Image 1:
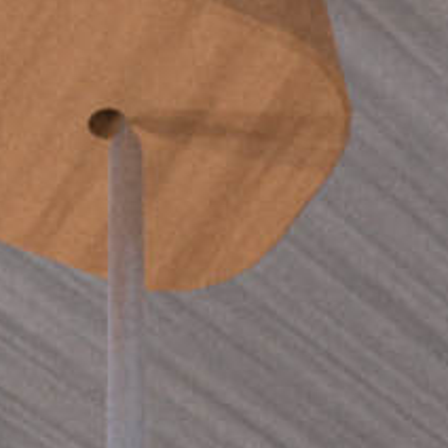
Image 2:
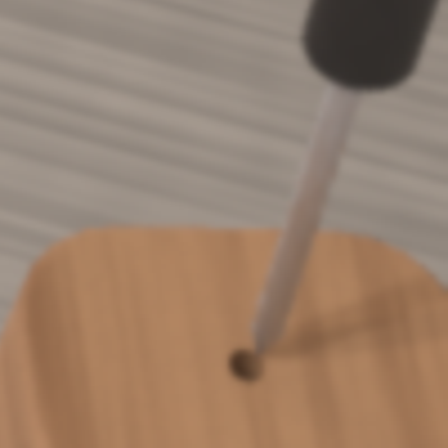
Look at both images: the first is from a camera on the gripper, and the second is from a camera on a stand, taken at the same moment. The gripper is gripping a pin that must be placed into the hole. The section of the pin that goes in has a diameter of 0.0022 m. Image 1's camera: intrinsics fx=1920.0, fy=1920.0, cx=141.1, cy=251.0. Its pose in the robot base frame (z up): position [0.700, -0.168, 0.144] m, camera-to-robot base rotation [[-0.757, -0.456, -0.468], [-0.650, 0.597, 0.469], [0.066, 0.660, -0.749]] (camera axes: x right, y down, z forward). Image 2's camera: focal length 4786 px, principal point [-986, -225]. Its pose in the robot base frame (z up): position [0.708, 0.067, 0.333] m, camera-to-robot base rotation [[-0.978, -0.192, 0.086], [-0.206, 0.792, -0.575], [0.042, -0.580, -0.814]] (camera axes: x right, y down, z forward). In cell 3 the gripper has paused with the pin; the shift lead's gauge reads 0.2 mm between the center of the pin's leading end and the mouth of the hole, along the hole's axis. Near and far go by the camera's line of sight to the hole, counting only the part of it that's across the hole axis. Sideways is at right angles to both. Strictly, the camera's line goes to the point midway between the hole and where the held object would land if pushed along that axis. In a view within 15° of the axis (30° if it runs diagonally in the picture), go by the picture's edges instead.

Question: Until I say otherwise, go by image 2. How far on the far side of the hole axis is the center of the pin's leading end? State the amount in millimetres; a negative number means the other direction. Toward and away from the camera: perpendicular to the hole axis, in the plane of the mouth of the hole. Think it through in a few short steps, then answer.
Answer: Image 2: leading end at [259, 354], hole at [246, 365]
Image 1: leading end at [126, 121], hole at [107, 123]
Let g be the gap along the axis, d the offset away from image 2's camera, and s the offset to the right in image 2
s ≈ 0.4 mm
In image 2 it looks 1.1 mm out along the axis: 0.54 g + 0.84 d = 1.1
In image 1 it looks 0.0 mm out along the axis: 0.61 g - 0.35 d + 0.71 s = 0.0
Solving: g = 0.2 mm, d = 1.2 mm
Answer: 1.2
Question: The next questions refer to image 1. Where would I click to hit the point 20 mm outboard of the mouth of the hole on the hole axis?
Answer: [124, 327]
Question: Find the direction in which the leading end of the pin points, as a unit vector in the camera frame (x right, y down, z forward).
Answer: [-0.01, -0.61, 0.79]
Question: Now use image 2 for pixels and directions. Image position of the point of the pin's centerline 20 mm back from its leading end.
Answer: [309, 201]
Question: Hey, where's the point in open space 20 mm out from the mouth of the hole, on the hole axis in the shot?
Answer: [322, 221]
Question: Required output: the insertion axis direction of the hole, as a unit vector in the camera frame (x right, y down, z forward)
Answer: [-0.04, 0.58, 0.81]
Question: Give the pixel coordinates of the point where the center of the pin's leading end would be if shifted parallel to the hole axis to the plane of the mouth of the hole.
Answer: [258, 355]
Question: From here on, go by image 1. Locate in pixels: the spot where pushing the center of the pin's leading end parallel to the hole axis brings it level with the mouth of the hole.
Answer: [125, 120]
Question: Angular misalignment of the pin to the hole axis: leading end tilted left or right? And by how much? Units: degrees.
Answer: right, 3 deg
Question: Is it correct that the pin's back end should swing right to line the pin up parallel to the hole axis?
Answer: yes
